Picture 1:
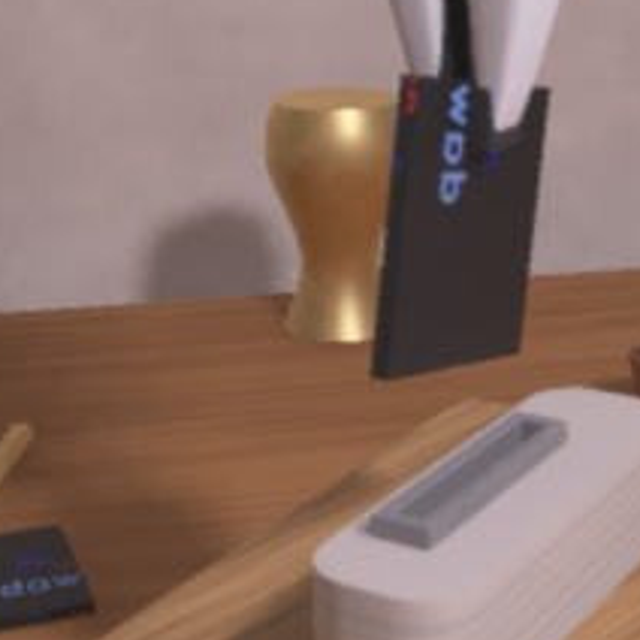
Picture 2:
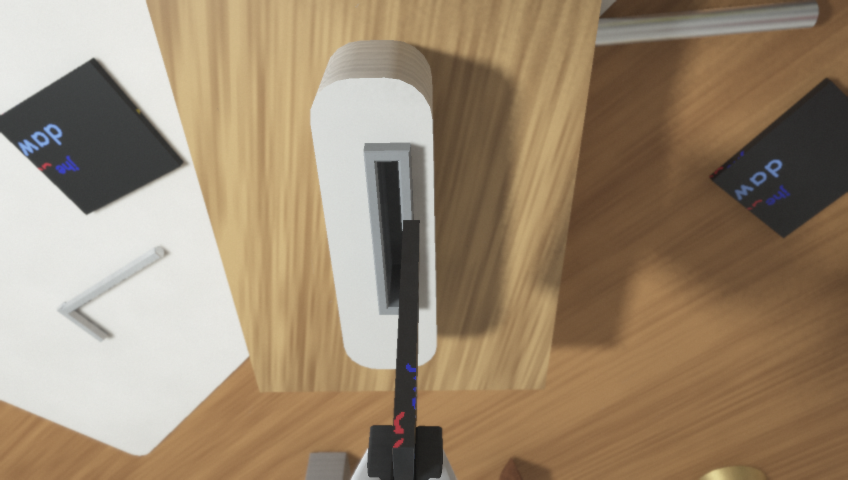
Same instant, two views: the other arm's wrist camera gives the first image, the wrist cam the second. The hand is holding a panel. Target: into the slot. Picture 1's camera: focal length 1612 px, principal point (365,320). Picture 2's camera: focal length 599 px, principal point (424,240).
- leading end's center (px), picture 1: (449,365)
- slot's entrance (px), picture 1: (475,463)
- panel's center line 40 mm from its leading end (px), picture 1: (472,158)
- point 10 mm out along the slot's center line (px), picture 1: (475,416)
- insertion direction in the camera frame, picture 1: [0.01, 0.95, 0.31]
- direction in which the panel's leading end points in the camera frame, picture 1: [-0.10, 0.98, 0.16]
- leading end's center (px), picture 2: (411,285)
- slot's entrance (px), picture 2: (392,241)
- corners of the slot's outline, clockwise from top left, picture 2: (376,162), (398,162), (406,308), (388,308)
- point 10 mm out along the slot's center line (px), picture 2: (391,263)
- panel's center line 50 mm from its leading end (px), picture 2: (405,476)
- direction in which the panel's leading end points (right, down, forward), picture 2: [0.01, -0.74, 0.67]
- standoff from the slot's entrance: 19.3 mm
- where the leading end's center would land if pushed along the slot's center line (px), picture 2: (413,241)
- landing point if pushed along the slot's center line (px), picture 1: (449,457)
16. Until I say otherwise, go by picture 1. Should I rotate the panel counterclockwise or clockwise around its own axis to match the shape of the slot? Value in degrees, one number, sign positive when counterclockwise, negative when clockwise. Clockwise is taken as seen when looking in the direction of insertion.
2
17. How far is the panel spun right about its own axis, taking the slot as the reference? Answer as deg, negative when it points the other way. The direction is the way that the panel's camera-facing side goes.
-2
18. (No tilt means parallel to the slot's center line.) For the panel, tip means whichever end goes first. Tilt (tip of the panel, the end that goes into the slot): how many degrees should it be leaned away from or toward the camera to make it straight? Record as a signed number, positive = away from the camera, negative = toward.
10°
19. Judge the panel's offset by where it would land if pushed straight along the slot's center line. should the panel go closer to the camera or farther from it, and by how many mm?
closer to the camera, 2.9 mm
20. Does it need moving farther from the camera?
No.
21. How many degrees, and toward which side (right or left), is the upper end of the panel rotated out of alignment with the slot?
6° to the right
